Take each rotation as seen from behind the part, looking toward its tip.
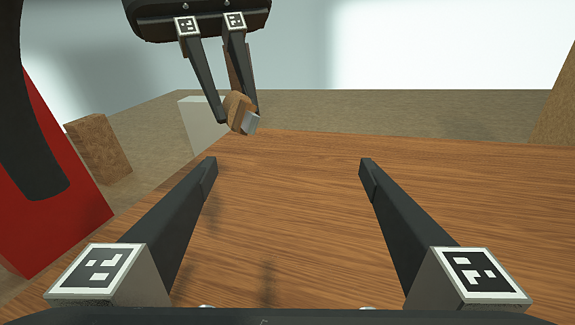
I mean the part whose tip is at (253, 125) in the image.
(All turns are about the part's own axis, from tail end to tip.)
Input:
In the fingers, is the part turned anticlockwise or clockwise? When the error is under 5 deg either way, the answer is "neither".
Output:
Anticlockwise

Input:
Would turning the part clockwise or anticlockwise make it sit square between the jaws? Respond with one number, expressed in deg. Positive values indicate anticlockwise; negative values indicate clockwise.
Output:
-30.6
